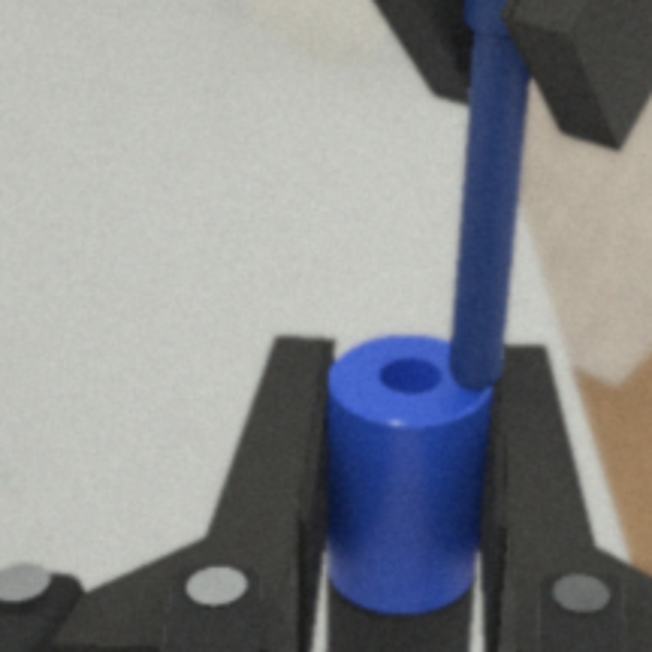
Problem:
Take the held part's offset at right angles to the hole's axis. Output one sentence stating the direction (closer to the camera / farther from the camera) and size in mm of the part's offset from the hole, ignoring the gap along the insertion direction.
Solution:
The part is 1.7 mm closer to the camera.
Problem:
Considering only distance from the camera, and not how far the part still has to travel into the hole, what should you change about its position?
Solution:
Move it farther from the camera
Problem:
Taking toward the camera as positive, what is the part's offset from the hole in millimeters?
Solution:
1.7 mm
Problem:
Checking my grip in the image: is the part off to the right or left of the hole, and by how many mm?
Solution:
Right, 6.5 mm
